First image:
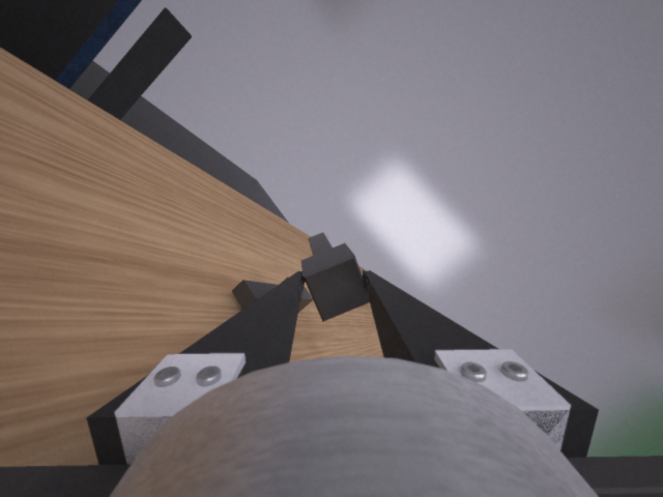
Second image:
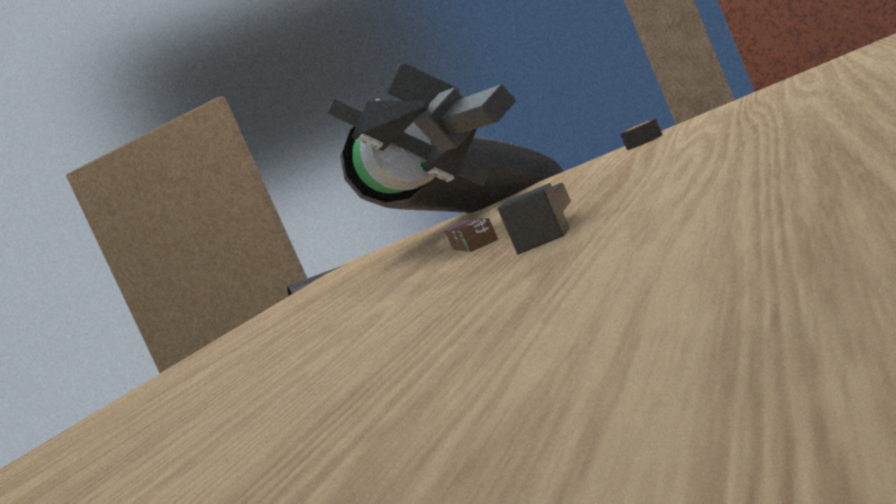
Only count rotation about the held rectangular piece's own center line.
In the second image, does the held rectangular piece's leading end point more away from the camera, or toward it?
Toward
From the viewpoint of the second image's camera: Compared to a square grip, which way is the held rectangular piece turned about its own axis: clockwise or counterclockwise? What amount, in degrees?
Clockwise, 20 degrees
